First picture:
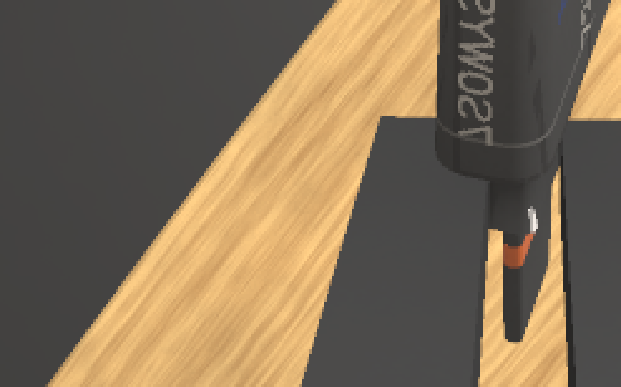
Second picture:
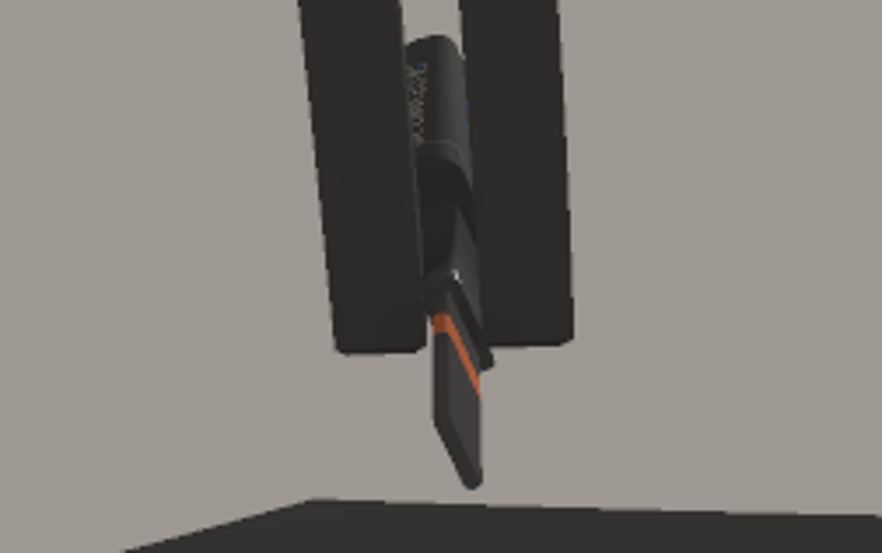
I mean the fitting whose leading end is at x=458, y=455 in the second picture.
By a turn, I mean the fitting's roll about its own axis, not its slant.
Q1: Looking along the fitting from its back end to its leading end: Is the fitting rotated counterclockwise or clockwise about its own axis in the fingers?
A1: clockwise
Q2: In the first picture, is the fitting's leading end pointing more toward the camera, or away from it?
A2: away
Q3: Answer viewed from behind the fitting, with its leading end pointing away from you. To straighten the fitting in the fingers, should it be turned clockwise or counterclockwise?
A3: counterclockwise
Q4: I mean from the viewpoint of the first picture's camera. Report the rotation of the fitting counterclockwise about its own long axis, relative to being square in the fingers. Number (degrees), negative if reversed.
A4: -15
